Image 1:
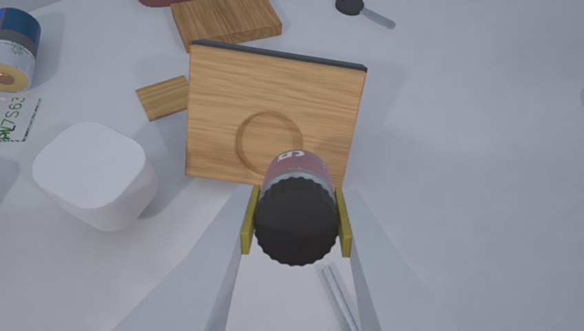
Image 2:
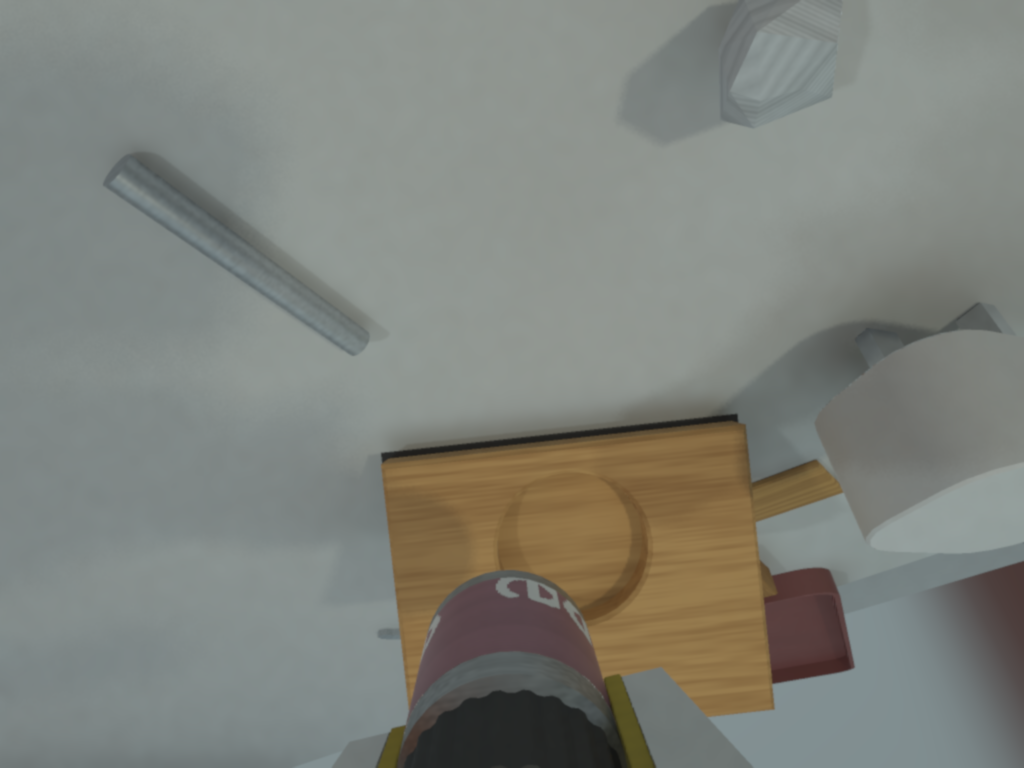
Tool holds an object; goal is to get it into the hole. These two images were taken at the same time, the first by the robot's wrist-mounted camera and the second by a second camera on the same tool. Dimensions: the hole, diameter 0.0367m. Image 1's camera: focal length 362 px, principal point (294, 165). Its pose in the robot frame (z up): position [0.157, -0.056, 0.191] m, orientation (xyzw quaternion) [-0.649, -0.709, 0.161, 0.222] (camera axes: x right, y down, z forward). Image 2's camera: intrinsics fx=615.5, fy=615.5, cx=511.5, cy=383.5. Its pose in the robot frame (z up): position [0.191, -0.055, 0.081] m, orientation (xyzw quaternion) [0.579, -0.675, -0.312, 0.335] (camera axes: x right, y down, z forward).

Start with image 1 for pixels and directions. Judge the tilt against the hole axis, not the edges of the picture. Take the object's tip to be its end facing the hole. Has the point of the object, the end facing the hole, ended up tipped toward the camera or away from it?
Away from it

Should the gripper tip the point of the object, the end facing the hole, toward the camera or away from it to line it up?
Toward the camera
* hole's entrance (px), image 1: (268, 145)
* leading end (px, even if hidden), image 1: (297, 179)
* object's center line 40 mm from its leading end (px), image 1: (296, 220)
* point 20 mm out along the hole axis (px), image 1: (265, 158)
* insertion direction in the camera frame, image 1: [0.02, -0.37, 0.93]
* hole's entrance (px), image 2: (573, 548)
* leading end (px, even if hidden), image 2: (507, 643)
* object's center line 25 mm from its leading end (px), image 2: (510, 741)
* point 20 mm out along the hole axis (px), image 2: (583, 576)
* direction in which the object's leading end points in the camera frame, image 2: [-0.02, -0.09, 1.00]
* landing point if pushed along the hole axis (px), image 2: (507, 564)
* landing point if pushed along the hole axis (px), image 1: (298, 146)

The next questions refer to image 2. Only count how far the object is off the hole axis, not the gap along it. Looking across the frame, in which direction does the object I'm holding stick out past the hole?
To the left.

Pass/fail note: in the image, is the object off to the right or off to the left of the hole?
Off to the left
